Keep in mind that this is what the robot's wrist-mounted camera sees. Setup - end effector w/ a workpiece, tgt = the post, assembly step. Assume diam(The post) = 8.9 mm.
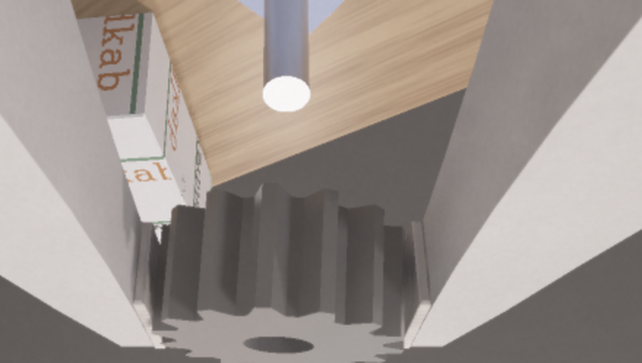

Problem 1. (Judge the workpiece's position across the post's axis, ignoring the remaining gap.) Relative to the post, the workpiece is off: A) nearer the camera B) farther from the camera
A

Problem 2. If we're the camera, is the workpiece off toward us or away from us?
toward us

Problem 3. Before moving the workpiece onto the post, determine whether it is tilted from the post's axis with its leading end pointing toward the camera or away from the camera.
toward

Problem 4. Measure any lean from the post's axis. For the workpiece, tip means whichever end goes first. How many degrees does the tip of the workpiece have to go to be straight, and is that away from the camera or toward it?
6°, away from the camera

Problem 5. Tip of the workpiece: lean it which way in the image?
Left

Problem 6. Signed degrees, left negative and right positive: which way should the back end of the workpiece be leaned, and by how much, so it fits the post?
+3°

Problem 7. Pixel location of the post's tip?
(286, 94)

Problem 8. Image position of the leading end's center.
(283, 244)

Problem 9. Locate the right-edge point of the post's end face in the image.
(309, 94)

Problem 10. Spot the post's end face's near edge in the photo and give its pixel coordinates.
(286, 76)

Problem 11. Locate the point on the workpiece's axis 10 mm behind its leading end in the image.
(280, 305)

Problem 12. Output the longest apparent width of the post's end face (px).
47 px

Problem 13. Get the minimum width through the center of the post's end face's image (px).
35 px

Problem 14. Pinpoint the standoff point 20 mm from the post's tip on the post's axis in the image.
(286, 185)

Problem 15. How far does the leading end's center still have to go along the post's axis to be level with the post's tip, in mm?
36.6 mm

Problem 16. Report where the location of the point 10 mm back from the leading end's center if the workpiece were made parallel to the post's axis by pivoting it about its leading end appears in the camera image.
(283, 303)

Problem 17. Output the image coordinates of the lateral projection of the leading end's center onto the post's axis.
(286, 269)

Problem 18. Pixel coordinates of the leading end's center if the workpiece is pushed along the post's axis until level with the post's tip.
(283, 58)
